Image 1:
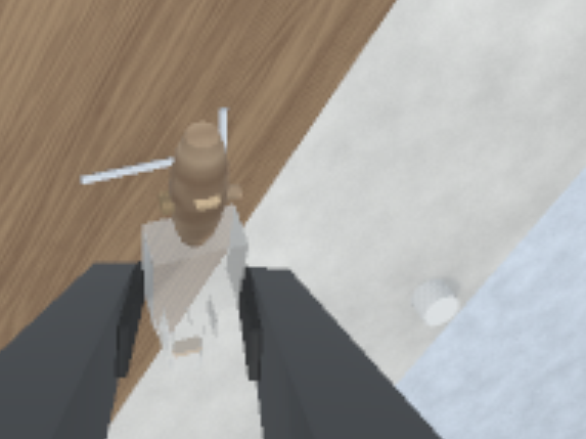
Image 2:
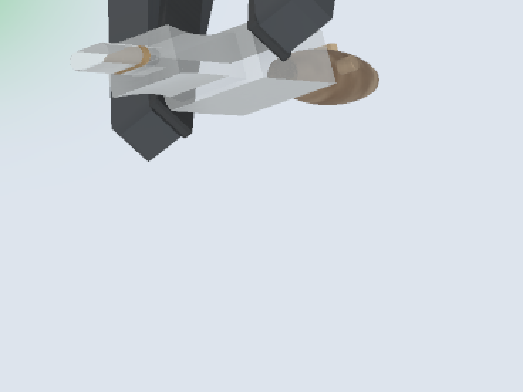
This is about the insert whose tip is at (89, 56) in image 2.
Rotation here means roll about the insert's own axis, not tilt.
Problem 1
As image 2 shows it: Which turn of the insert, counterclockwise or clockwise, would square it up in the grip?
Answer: Counterclockwise
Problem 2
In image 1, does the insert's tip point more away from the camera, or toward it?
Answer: Away
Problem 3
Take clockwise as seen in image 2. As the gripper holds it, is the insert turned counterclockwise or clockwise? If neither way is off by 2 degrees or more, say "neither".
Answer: Clockwise
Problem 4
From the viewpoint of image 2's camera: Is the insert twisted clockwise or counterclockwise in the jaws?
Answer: Clockwise
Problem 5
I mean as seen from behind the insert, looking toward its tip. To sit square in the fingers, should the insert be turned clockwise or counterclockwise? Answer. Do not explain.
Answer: Clockwise
